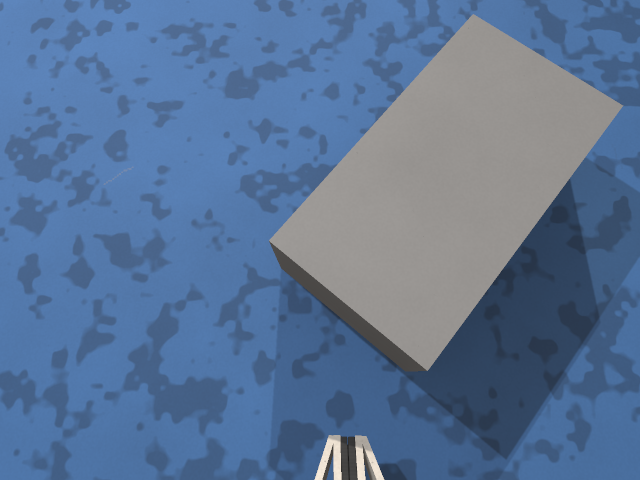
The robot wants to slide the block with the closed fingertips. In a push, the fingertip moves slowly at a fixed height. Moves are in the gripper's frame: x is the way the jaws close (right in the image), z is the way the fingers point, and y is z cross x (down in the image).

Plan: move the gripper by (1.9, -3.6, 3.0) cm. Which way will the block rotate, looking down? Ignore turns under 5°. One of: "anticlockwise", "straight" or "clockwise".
straight

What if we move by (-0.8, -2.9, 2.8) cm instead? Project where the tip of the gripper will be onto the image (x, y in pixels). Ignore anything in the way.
(321, 297)

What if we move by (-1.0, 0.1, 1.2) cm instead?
(313, 412)
